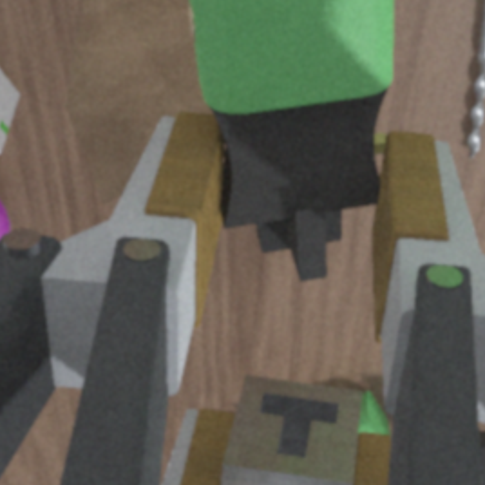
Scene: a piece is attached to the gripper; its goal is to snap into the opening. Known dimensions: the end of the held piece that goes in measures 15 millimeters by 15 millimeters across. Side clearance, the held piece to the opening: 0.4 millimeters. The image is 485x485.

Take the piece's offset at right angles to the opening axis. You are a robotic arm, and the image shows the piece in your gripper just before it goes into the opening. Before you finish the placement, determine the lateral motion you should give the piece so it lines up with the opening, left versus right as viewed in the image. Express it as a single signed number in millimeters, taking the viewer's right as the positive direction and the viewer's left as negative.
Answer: +1.6 mm
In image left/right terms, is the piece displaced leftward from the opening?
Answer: Yes
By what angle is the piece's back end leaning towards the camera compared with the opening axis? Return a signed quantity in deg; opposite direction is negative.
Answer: 4
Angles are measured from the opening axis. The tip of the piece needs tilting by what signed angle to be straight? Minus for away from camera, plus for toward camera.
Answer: +4°
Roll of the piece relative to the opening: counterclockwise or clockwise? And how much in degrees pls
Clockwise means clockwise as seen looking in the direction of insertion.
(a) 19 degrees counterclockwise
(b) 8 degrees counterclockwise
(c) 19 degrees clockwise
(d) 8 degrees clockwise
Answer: a
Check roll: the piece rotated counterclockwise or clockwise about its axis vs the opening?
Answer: Counterclockwise
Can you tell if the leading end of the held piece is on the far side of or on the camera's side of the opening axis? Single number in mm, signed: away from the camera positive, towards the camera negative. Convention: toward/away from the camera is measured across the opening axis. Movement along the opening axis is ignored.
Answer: 4.8
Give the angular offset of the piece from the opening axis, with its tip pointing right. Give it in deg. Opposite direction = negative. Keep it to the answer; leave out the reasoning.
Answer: 7
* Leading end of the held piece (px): [304, 254]
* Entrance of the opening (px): [296, 425]
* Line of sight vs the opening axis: 44 degrees
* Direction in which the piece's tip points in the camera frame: [0.04, 0.79, 0.62]
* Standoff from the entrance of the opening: 38.5 mm
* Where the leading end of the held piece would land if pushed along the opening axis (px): [289, 407]
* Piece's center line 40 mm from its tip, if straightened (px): [325, 44]
